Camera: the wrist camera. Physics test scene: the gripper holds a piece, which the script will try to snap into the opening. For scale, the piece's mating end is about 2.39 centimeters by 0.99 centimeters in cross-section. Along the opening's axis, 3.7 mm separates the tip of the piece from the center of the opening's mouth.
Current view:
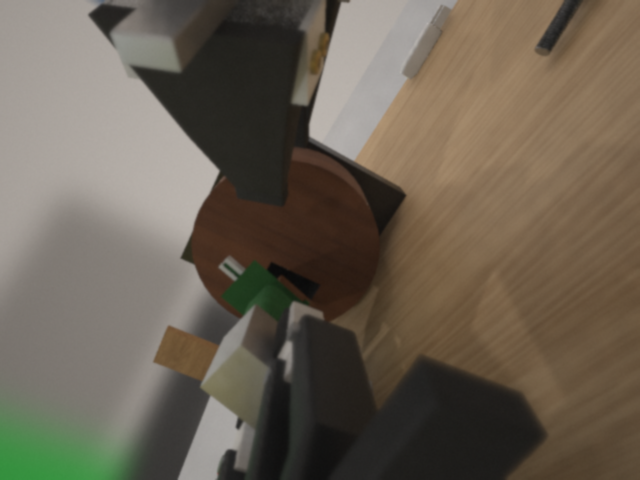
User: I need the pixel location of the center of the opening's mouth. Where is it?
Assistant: [289, 284]
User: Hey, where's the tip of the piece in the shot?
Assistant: [292, 296]
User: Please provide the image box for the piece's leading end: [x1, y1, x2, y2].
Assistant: [269, 275, 315, 316]
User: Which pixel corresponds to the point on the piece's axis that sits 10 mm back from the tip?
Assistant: [291, 303]
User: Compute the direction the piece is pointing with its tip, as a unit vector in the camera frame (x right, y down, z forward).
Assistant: [-0.03, -0.20, 0.98]
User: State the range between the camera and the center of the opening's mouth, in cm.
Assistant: 19.8 cm
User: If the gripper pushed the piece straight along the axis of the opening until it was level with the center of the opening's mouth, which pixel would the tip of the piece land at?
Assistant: [292, 292]
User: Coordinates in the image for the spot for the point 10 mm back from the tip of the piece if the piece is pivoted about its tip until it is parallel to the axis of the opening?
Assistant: [291, 307]
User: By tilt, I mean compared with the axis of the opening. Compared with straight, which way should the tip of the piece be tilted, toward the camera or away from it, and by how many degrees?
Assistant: Toward the camera, 12.0°
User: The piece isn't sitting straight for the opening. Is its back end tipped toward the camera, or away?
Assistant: Toward
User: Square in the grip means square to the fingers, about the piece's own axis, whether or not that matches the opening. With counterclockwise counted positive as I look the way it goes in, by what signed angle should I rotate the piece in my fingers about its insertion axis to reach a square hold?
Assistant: 18.2°
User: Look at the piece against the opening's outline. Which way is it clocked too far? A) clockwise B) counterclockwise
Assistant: A
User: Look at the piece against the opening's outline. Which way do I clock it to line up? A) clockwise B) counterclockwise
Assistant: B
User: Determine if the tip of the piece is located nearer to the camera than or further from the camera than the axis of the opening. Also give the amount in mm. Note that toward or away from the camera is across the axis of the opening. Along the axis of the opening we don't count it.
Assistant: 4.8 mm further
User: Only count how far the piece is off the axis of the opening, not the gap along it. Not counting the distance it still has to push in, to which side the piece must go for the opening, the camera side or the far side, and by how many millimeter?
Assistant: To the camera side, 4.8 mm.
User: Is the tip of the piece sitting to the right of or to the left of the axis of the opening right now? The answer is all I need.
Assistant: right
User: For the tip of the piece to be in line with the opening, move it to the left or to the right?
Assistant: left
